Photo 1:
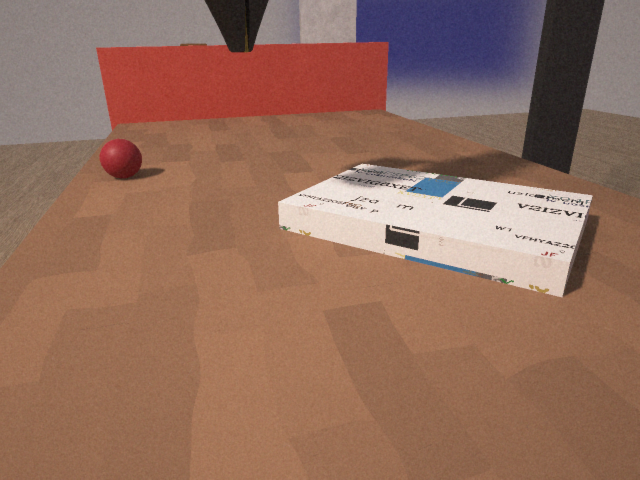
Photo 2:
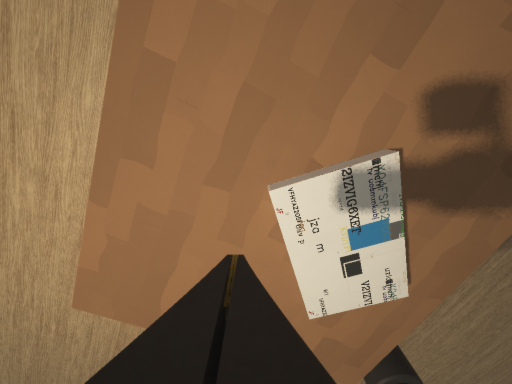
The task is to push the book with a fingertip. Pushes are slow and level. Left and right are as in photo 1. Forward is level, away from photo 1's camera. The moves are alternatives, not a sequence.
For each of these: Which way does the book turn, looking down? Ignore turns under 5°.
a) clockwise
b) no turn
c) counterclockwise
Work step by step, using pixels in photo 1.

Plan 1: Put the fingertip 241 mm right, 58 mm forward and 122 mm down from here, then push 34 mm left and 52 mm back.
Center of mass: [434, 212]
Path: [547, 200] to [533, 223]
Looking along the push, its line passes 67 mm left of the center of mass.
Pushing on the left turns it clockwise.
Answer: a

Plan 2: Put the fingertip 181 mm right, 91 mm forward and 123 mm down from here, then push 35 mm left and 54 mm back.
Center of mass: [434, 212]
Path: [464, 191] to [440, 212]
Looking along the push, its line passes 2 mm right of the center of mass.
That leaves almost no lever to turn it.
Answer: b

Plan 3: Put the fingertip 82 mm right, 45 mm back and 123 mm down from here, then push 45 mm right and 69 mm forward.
Center of mass: [434, 212]
Path: [372, 256] to [420, 217]
Looking along the push, its line passes 10 mm left of the center of mass.
Pushing on the left turns it clockwise.
Answer: a

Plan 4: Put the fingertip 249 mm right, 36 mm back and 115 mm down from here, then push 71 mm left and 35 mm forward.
Center of mass: [434, 212]
Path: [626, 236] to [499, 219]
Looking along the push, its line passes 1 mm left of the center of mass.
That leaves almost no lever to turn it.
Answer: b
